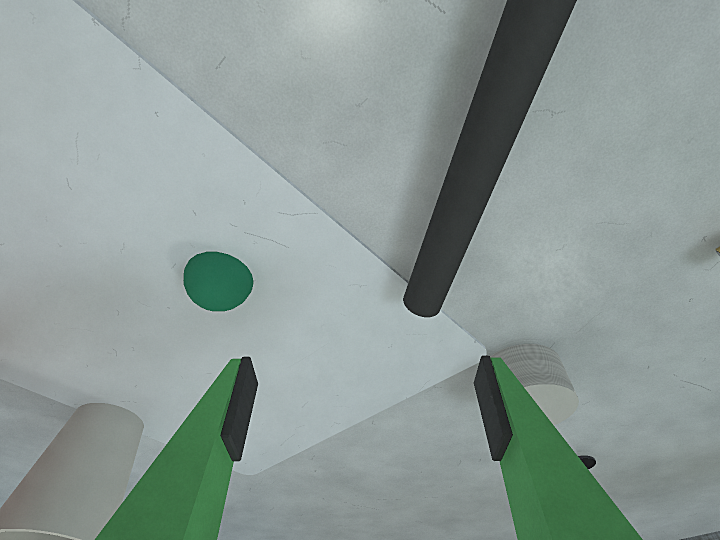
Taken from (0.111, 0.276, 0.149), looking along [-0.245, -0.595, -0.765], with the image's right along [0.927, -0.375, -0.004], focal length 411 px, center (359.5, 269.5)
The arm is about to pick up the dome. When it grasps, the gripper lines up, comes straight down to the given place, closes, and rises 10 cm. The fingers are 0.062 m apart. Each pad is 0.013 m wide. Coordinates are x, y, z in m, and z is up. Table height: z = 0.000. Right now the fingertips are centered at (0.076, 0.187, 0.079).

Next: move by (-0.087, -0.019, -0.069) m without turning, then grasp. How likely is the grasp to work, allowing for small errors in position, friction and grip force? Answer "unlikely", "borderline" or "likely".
unlikely

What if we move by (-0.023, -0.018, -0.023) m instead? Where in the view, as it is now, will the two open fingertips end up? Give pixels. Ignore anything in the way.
(239, 359) and (409, 358)

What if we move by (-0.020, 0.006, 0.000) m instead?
(184, 373) and (403, 372)

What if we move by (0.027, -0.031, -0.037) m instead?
(380, 318) and (545, 318)
